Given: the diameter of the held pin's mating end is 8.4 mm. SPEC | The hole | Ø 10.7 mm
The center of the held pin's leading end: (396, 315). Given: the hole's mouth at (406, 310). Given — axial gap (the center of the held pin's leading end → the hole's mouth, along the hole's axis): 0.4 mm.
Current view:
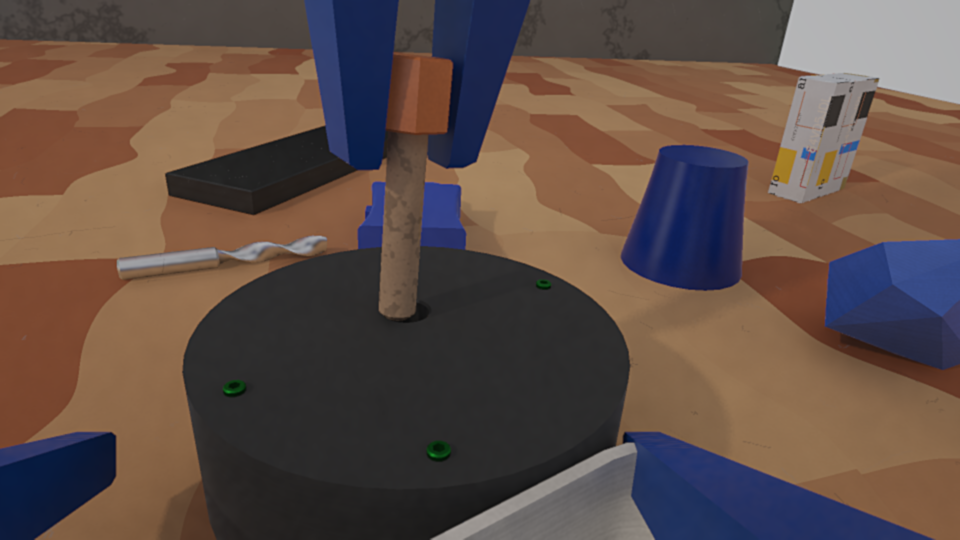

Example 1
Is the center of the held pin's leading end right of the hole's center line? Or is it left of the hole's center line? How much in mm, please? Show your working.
Tip at (396, 315), hole at (406, 310)
Gap along the axis ≈ 0.4 mm
Pushed straight in, it lands at (396, 317)
Its miss has a component of 9.8 px left
Scale that way ≈ 4.31 px/mm
Offset = 9.8 / 4.31 = 2.3 mm
Final answer: 2.3 mm left
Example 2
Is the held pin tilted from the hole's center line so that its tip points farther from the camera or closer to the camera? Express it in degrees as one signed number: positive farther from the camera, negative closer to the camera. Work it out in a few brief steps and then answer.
Tip at (396, 315)
50 mm back along its center line: (410, 92)
If it were straight, that would be at (396, 94)
The difference has a component of 3.7 px farther from the camera
At about 0.88 px/mm, that's 3.7 / 0.88 = 4.2 mm
Its rear end leans asin(4.2 / 50) = 5° that way, so its tip points closer to the camera
Final answer: -5
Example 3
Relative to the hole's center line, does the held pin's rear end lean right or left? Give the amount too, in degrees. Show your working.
Tip at (396, 315)
50 mm back along its center line: (410, 92)
If it were straight, that would be at (396, 94)
The difference has a component of 14.9 px right
At about 5.05 px/mm, that's 14.9 / 5.05 = 3.0 mm
Its rear end leans asin(3.0 / 50) = 3° that way, so its tip points left
Final answer: 3° right
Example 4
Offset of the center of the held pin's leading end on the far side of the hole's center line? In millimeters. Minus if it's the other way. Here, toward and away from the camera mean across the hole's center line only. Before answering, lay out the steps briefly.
Tip at (396, 315), hole at (406, 310)
Gap along the axis ≈ 0.4 mm
Pushed straight in, it lands at (396, 317)
Its miss has a component of 7.0 px closer to the camera
Scale that way ≈ 2.12 px/mm
Offset = 7.0 / 2.12 = 3.3 mm
Final answer: -3.3
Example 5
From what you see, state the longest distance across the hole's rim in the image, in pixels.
45
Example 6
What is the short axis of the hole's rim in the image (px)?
22
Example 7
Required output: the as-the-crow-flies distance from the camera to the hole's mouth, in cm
14.7 cm
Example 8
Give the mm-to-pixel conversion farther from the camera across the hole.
2.1
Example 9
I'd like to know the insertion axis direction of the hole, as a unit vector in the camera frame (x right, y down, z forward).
[-0.06, 0.90, 0.43]
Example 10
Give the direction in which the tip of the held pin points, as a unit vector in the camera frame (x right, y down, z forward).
[-0.10, 0.93, 0.34]
